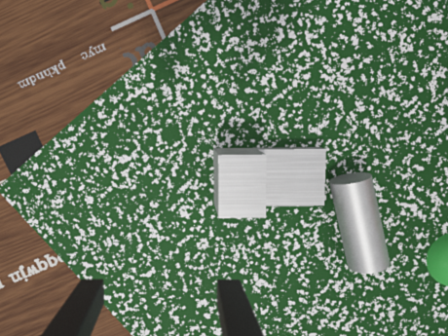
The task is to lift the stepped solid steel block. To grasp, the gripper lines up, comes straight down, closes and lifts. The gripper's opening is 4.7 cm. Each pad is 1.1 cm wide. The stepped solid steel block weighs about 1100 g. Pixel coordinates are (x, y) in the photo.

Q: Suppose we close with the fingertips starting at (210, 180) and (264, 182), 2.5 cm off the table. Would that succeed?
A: Yes.
